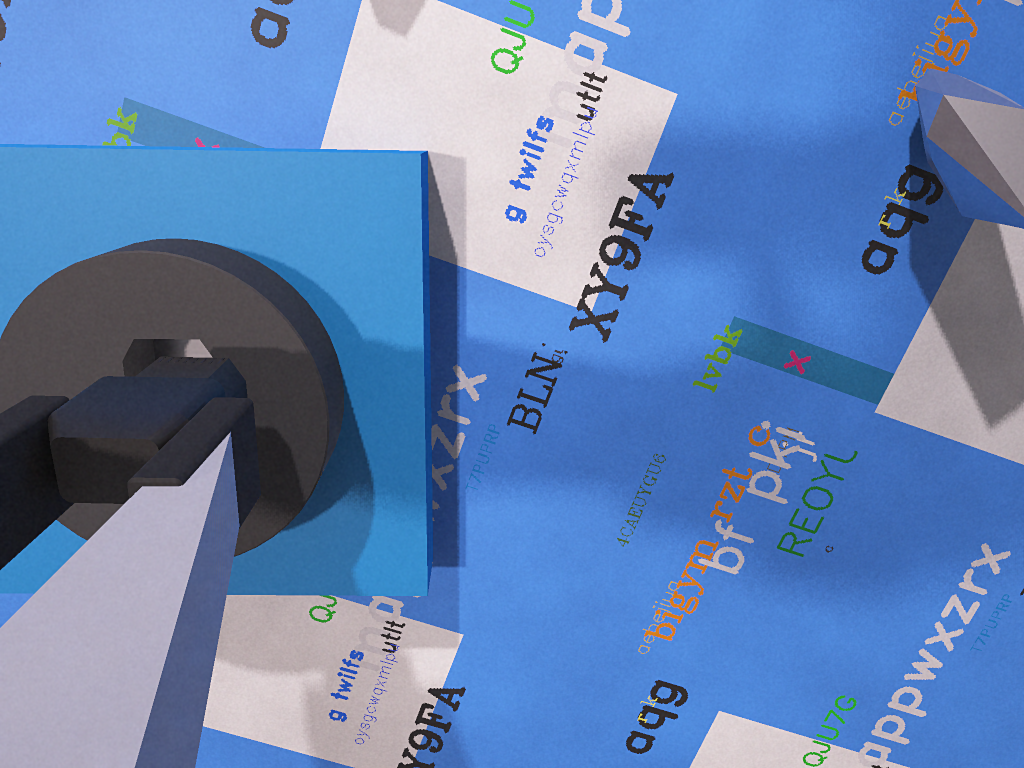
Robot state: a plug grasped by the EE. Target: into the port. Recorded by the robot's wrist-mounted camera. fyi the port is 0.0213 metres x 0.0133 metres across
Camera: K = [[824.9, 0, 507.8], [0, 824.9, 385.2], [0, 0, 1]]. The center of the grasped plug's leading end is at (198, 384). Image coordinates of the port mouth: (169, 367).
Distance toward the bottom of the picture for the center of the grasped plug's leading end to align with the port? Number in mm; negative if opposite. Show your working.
Leading end at (198, 384), port at (169, 367)
Gap along the axis ≈ 13.7 mm
Pushed straight in, it lands at (219, 366)
Its miss has a component of 0.1 px toward the top of the picture
Scale that way ≈ 4.2 px/mm
Offset = 0.1 / 4.2 = 0.0 mm
So: 0.0

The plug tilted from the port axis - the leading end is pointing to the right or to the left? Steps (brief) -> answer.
Leading end at (198, 384)
30 mm back along its center line: (137, 443)
If it were straight, that would be at (141, 435)
The difference has a component of 5.1 px to the left
At about 5.59 px/mm, that's 5.1 / 5.59 = 0.9 mm
Its rear end leans asin(0.9 / 30) = 2° that way, so its leading end points to the right
So: Right

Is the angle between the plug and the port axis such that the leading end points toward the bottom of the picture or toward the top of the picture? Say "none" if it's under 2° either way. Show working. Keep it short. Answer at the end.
Leading end at (198, 384)
30 mm back along its center line: (137, 443)
If it were straight, that would be at (141, 435)
The difference has a component of 8.1 px toward the bottom of the picture
At about 5.24 px/mm, that's 8.1 / 5.24 = 1.5 mm
Its rear end leans asin(1.5 / 30) = 3° that way, so its leading end points toward the top of the picture
So: Up

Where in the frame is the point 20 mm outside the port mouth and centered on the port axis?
(133, 394)

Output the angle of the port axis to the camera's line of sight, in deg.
27

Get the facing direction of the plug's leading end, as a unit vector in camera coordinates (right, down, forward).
[0.02, -0.35, 0.94]

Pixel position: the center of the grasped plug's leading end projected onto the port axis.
(145, 385)
